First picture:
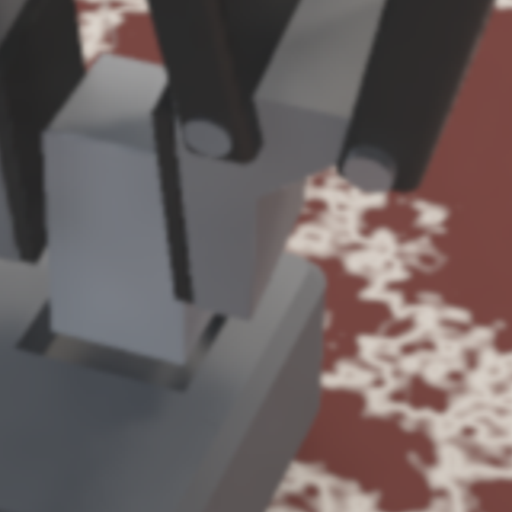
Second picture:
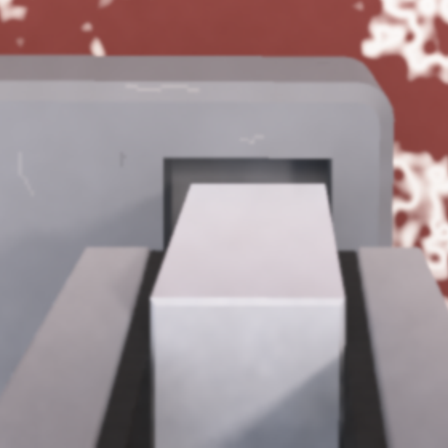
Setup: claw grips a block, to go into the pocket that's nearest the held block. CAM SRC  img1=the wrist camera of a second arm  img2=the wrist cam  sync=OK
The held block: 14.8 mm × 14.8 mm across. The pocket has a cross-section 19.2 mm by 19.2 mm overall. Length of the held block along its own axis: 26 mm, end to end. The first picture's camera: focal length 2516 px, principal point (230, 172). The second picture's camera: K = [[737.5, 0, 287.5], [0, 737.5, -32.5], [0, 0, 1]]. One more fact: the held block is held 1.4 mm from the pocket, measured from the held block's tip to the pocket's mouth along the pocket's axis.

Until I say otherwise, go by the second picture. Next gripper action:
It's lined up and straight, so guide it straight in.
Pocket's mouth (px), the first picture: (133, 314)
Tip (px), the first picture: (143, 307)
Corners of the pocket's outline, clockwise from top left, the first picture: (86, 241), (249, 282), (184, 393), (13, 348)
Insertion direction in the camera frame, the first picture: [-0.01, 0.80, 0.60]
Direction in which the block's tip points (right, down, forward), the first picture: [-0.01, 0.80, 0.60]
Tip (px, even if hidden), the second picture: (258, 247)
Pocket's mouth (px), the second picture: (247, 241)
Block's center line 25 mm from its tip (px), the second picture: (248, 384)
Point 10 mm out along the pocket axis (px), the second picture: (242, 282)
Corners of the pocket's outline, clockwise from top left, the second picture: (163, 157), (332, 158), (330, 323), (163, 323)
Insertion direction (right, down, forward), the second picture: [-0.01, -0.04, 1.00]
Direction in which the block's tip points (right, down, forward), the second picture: [-0.01, -0.05, 1.00]
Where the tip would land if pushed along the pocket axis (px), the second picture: (258, 242)
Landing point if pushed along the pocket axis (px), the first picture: (143, 318)
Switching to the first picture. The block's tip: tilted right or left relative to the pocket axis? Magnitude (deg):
0 deg
